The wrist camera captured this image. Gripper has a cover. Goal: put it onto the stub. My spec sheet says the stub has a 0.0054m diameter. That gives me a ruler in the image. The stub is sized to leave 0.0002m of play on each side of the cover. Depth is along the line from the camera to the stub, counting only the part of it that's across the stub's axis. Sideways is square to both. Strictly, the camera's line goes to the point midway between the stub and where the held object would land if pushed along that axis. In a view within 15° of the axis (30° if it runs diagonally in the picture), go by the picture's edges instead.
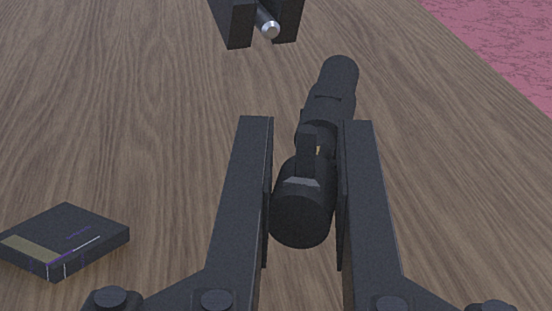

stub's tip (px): (271,31)
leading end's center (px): (340,71)
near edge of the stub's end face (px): (268,27)
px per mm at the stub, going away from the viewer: 3.2
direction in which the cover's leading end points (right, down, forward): [0.17, -0.46, 0.87]
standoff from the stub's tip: 27.8 mm
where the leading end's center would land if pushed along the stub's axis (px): (301,28)
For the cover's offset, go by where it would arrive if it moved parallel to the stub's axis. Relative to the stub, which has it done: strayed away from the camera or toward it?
away
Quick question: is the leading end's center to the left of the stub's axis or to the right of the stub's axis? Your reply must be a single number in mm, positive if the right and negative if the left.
6.7
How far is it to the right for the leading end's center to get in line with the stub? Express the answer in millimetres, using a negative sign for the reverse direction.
-6.7
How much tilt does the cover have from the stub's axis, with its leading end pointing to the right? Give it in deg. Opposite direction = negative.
24
